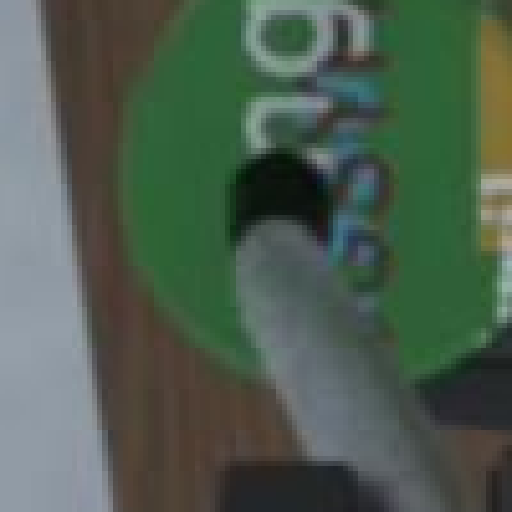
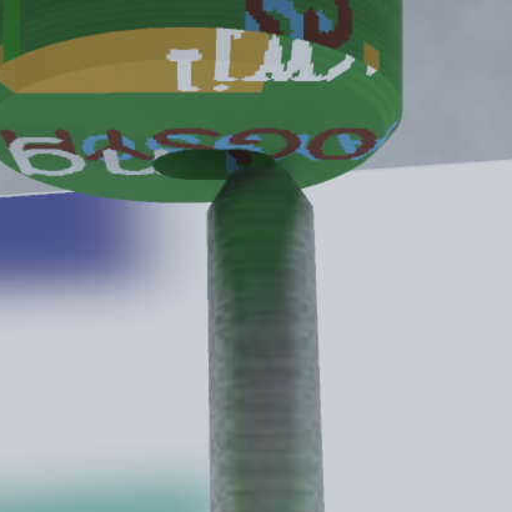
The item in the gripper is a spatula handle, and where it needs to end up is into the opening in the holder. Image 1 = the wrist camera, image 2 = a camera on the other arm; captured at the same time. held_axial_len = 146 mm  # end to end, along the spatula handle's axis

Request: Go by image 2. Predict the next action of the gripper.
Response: Tilt the spatula handle's back end 10° away from the viewer, pivoting on its leading end. Shift the spatula handle 5 mm to the left and 1 mm toward the viewer. Then guide it straight in.
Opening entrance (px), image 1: (279,215)
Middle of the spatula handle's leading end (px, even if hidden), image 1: (272,267)
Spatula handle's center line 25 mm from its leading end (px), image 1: (310,333)
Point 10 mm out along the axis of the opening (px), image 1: (274,237)
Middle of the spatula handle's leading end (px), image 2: (259,178)
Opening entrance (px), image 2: (213,165)
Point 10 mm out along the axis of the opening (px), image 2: (214,257)
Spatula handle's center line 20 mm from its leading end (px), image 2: (263,355)
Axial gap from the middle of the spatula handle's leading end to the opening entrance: 1 mm
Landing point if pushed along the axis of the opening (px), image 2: (259,167)
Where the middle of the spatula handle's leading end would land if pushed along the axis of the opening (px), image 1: (273,265)
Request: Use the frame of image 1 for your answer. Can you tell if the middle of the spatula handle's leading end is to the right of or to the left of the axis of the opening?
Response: Left
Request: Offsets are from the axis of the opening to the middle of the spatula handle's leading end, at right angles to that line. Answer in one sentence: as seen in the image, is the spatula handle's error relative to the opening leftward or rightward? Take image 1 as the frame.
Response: Its error is leftward.
